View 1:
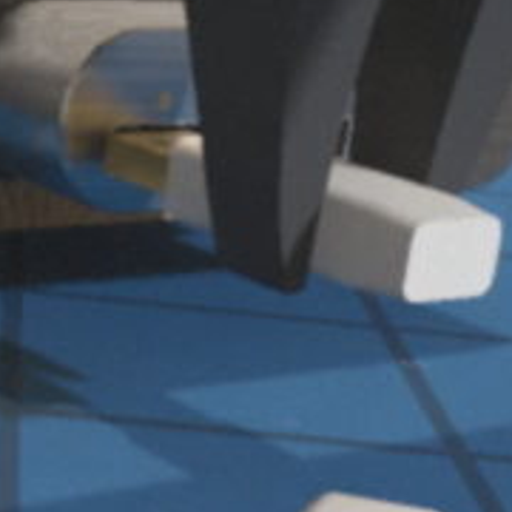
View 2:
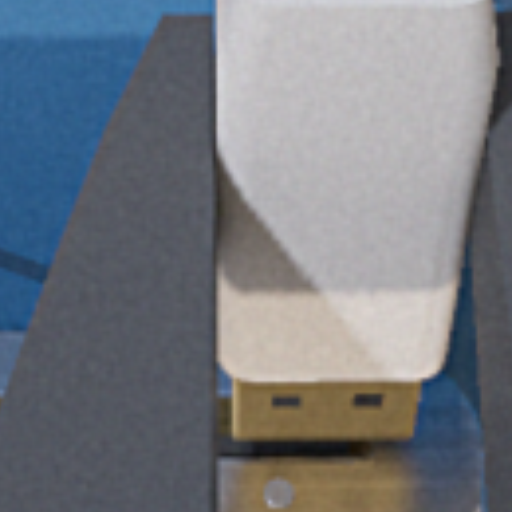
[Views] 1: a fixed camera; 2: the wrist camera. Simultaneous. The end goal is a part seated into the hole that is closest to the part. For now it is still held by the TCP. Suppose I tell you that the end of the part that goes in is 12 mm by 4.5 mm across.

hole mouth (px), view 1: (156, 146)
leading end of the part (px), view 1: (146, 151)
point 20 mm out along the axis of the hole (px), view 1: (273, 186)
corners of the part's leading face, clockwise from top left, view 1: (106, 133), (189, 130), (184, 169), (102, 173)
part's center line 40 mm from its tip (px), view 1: (394, 238)
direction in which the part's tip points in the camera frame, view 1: [-0.56, -0.36, 0.74]
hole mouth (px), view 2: (277, 426)
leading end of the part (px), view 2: (322, 411)
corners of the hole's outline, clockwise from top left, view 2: (187, 396), (366, 394), (369, 456), (186, 458)
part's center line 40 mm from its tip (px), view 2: (353, 45)
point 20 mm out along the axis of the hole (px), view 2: (280, 271)
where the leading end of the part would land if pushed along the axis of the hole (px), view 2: (321, 423)
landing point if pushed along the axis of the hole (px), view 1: (136, 148)
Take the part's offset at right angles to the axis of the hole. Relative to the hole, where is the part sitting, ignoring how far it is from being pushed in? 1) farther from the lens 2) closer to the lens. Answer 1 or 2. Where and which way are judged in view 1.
2
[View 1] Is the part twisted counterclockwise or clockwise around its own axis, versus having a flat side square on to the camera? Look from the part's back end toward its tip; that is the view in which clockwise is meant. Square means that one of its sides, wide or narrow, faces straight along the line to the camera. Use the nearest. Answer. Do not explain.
counterclockwise
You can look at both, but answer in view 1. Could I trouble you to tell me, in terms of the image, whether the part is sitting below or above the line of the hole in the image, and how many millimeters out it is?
Below, 1.0 mm
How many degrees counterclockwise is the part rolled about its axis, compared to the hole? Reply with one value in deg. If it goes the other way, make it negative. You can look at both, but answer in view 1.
0.0
